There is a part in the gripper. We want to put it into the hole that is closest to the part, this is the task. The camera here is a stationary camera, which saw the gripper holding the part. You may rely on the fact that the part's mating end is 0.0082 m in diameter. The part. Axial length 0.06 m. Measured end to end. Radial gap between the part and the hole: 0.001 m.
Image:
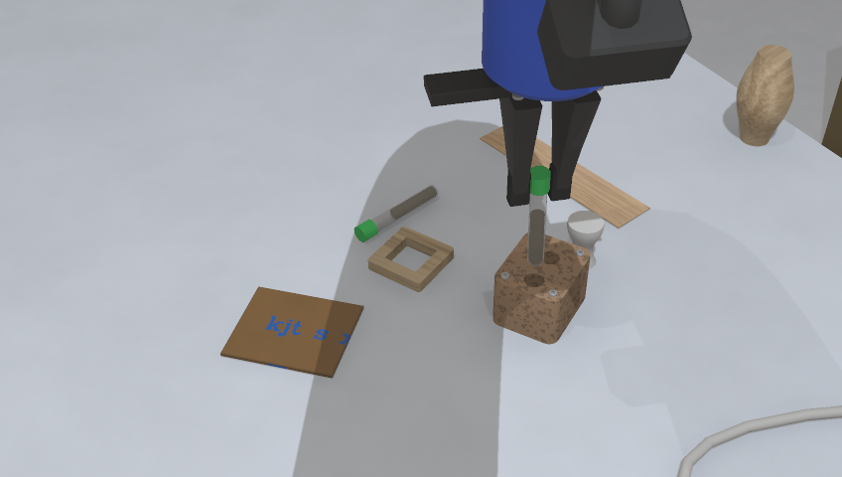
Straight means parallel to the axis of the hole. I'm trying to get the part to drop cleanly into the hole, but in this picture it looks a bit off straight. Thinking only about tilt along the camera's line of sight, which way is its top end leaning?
Toward the camera
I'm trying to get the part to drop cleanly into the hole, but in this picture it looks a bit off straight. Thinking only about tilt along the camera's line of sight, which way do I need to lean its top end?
Away from the camera
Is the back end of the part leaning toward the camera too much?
Yes
